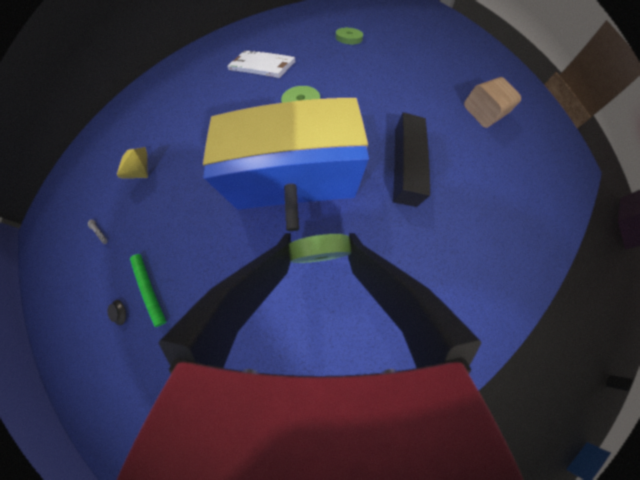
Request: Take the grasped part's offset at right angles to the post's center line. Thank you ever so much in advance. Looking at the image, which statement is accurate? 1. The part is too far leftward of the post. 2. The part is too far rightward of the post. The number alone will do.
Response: 2
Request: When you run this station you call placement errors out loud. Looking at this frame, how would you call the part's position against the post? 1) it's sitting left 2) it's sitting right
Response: 2
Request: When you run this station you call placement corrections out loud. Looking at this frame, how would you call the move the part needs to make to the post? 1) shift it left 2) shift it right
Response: 1
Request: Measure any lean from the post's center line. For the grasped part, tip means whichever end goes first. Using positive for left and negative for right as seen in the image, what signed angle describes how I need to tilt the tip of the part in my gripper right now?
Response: -3°
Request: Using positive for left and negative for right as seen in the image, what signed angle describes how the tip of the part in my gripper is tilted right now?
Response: 3°
